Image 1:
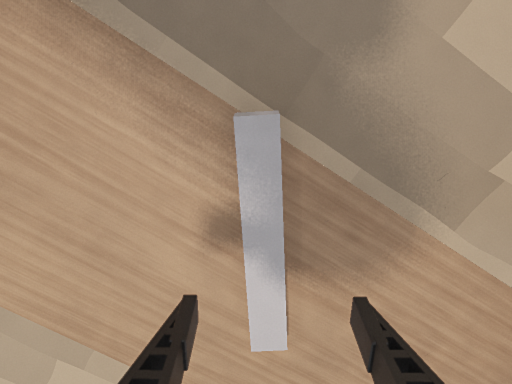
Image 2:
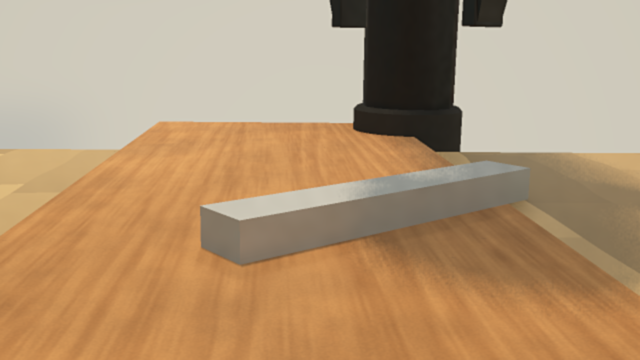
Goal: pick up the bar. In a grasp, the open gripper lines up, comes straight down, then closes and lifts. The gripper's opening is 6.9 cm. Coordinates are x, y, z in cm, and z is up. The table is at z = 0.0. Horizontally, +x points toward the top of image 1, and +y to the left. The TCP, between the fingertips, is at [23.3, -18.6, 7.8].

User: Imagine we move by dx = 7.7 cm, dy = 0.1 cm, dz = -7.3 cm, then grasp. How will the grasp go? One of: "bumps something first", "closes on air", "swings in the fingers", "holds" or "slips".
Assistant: holds

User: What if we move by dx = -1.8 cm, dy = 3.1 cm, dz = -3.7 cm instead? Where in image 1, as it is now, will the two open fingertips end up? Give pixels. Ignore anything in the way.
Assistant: [155, 292] and [277, 293]

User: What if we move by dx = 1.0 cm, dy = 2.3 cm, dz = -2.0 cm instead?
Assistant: [157, 265] and [296, 266]
